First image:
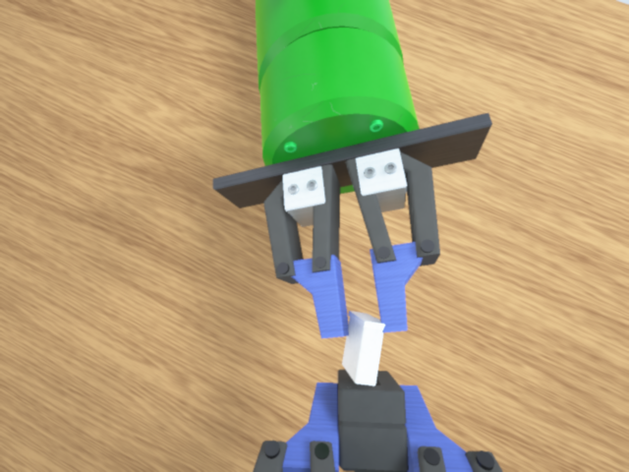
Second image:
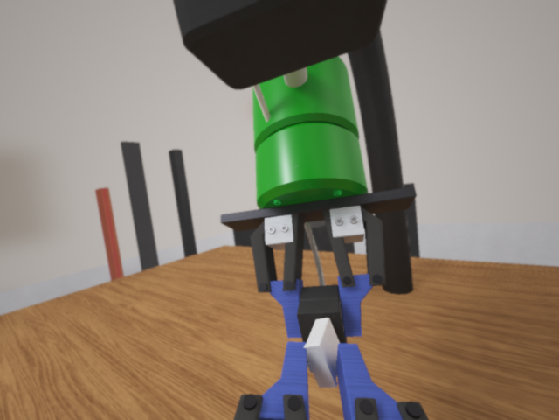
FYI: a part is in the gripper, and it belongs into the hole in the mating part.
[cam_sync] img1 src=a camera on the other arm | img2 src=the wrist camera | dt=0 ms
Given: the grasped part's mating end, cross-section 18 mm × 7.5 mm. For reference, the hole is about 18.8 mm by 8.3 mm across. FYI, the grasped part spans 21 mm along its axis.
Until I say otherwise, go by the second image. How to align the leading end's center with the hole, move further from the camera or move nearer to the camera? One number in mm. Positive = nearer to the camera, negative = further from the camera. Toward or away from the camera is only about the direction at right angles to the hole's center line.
-5
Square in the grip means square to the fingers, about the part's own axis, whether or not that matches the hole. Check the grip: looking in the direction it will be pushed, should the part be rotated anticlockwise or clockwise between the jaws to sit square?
It should be rotated clockwise between the jaws.
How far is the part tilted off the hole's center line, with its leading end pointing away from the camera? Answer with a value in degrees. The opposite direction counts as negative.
6
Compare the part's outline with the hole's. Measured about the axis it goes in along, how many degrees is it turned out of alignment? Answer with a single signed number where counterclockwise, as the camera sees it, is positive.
+14 degrees
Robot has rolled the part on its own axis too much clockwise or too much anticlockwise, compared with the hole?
anticlockwise
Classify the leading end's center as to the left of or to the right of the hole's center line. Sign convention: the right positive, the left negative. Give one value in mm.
3
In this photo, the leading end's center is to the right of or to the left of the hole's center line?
right
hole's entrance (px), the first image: (366, 378)
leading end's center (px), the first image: (357, 374)
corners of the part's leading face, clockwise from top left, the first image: (341, 364), (359, 366), (375, 386), (355, 383)
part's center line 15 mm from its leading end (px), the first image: (363, 333)
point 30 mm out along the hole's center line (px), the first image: (364, 298)
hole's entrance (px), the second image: (322, 338)
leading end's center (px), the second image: (329, 334)
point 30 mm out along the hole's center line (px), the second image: (320, 396)
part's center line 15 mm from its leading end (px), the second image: (322, 356)
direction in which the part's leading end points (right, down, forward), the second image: [0.37, -0.22, 0.90]
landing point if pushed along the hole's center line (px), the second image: (329, 331)
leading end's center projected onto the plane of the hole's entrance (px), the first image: (357, 381)
